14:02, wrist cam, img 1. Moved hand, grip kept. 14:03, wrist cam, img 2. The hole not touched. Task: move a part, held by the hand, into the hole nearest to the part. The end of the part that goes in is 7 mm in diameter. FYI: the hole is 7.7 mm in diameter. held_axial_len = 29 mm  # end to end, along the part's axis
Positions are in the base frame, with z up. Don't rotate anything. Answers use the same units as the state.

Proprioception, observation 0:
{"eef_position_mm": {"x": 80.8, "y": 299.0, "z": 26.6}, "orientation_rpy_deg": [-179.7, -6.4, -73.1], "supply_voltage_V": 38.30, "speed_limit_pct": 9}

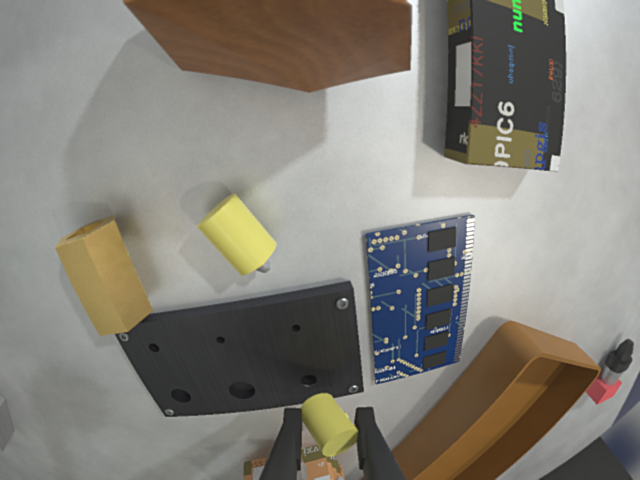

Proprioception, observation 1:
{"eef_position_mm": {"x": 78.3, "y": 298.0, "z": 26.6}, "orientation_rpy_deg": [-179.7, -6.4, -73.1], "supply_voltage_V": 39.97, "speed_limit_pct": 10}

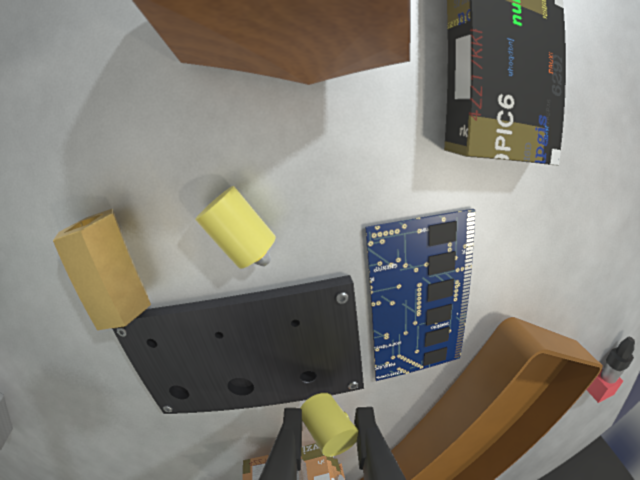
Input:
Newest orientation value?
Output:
[-179.7, -6.4, -73.1]
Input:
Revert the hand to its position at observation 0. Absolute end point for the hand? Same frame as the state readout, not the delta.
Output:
{"x": 80.8, "y": 299.0, "z": 26.6}
